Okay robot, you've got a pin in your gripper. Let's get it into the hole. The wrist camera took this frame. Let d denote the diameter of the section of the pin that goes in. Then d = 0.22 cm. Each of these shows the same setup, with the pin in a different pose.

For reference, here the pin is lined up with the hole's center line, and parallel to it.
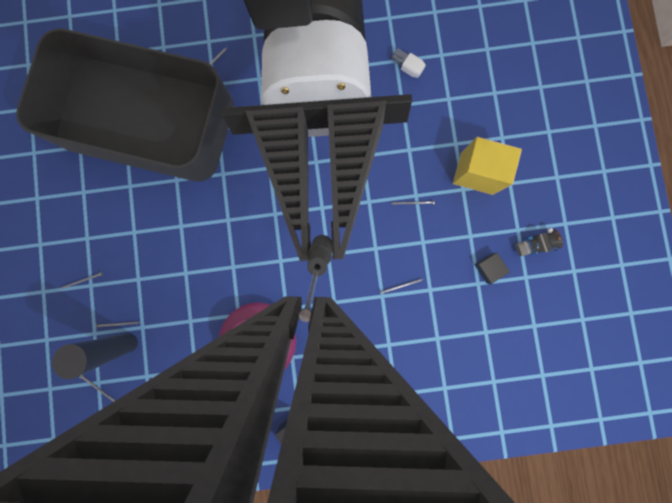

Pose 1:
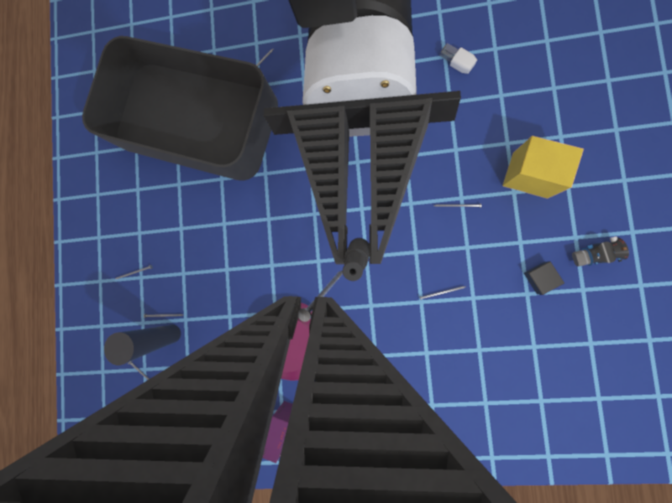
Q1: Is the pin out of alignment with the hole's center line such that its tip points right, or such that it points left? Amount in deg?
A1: Right, 9 degrees
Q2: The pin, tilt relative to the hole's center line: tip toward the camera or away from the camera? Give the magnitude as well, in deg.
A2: Toward, 3 degrees
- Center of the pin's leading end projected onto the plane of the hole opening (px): (342, 270)
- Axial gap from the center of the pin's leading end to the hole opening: 0.6 mm

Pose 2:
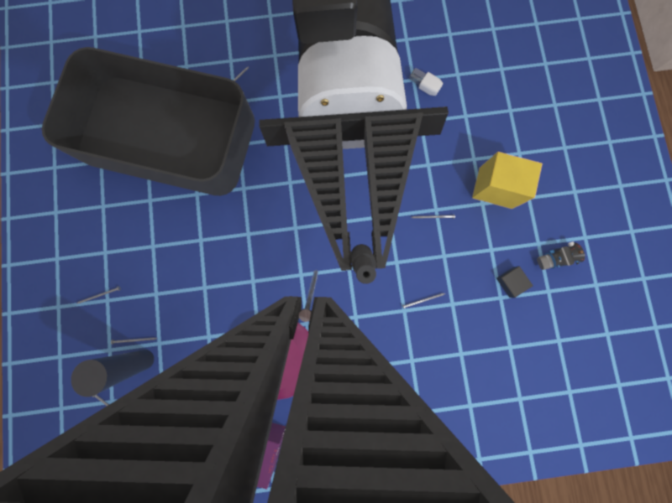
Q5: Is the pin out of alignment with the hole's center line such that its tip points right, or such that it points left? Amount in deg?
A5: 0 degrees
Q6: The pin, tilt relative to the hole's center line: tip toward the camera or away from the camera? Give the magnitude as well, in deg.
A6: Toward, 3 degrees
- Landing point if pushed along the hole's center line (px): (316, 269)
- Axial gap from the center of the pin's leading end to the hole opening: 1.2 mm

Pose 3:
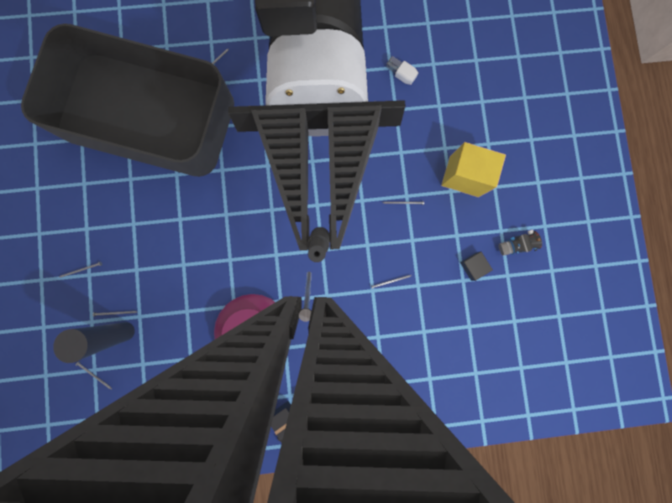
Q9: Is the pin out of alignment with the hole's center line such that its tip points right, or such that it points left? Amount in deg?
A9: Left, 3 degrees
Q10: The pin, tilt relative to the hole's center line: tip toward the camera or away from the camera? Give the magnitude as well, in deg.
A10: Away, 1 degree
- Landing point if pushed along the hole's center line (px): (312, 257)
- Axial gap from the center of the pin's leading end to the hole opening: 22.3 mm

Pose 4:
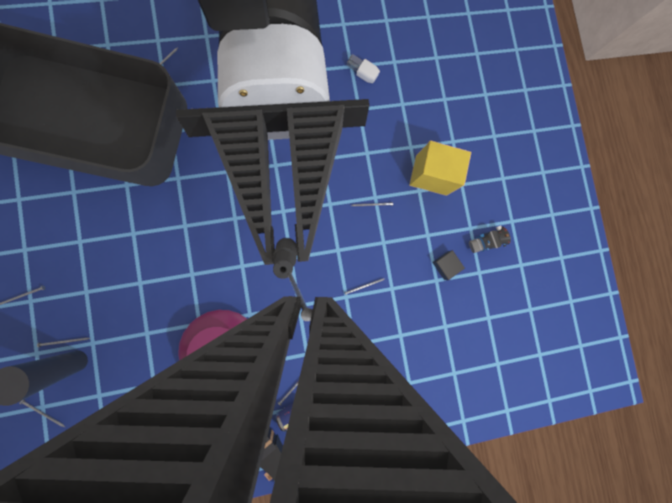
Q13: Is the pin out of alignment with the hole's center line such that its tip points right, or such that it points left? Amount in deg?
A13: Left, 10 degrees
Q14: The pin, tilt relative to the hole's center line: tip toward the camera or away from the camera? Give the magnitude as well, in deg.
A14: Away, 2 degrees
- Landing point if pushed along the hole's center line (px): (289, 268)
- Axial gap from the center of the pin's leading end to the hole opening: 5.4 mm

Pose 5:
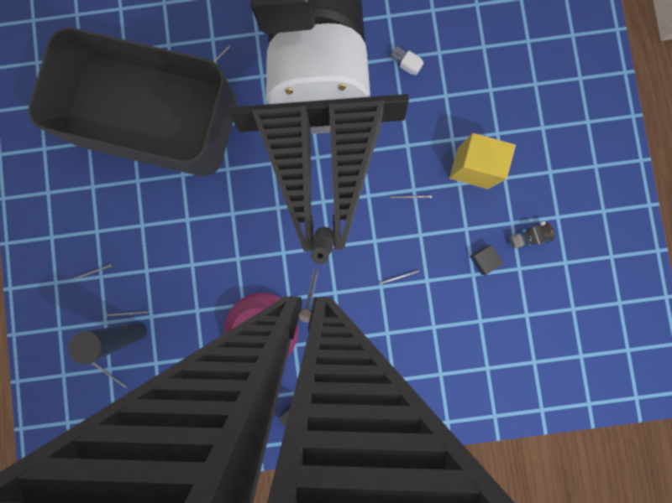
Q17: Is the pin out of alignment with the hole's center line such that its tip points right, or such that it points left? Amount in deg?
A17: 0 degrees
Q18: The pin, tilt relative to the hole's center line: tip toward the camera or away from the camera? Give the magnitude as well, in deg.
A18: 0 degrees
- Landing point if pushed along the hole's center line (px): (319, 255)
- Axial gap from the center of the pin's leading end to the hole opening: 19.8 mm

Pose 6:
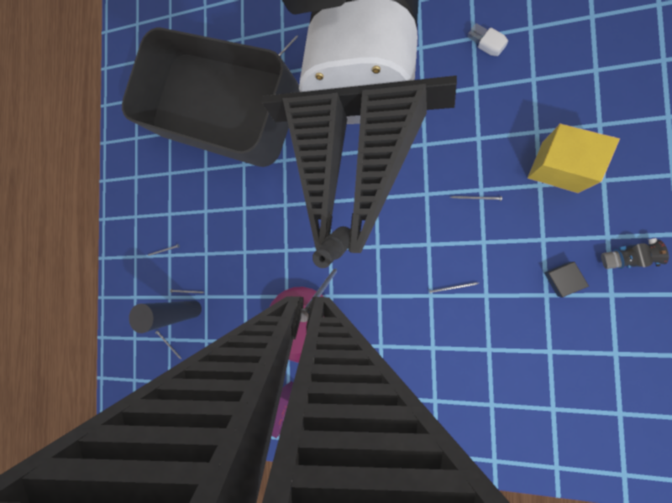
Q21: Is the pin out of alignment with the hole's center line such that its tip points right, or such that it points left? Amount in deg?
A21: Left, 2 degrees
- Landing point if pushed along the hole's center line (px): (337, 267)
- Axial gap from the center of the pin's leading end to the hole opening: 1.2 mm

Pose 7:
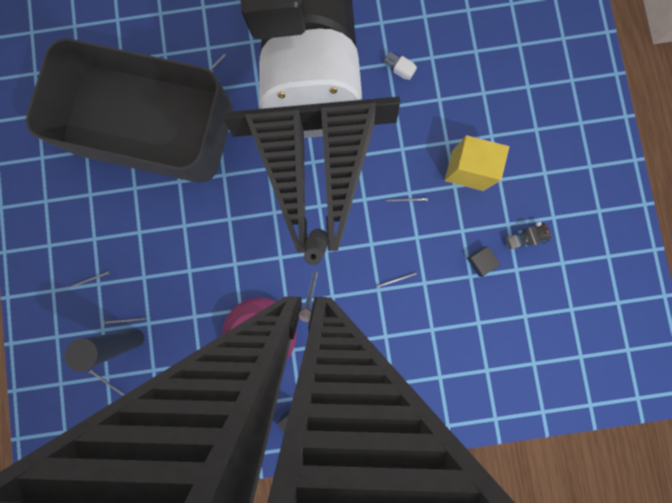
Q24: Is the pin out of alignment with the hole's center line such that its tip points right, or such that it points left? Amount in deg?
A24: 0 degrees
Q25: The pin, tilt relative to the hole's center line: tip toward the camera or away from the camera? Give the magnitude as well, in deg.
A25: 0 degrees
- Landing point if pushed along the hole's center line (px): (318, 258)
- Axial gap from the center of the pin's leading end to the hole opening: 20.1 mm
